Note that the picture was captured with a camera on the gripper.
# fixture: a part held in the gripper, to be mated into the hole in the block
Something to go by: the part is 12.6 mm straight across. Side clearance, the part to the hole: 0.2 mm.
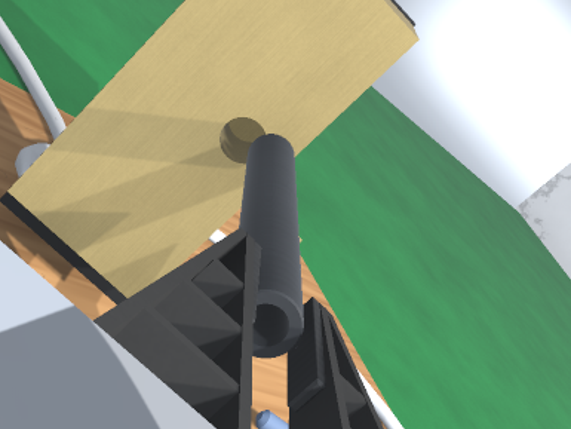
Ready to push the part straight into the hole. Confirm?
Not yet. Tilt the part's rear end 3.0 degrees left, pivoting on its tip. Move the part 0.84 cm left. Then slide it straight in.
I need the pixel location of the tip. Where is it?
(271, 157)
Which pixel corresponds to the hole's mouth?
(243, 140)
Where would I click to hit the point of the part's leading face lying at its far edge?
(264, 178)
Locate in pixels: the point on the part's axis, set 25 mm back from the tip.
(270, 184)
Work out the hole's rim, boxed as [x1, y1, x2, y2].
[219, 117, 266, 163]
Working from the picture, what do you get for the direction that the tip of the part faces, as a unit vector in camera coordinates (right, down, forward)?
[-0.01, -0.40, 0.92]
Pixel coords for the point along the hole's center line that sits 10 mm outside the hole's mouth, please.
(239, 150)
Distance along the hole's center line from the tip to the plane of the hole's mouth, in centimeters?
0.63 cm
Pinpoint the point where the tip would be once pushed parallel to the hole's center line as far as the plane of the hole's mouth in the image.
(272, 150)
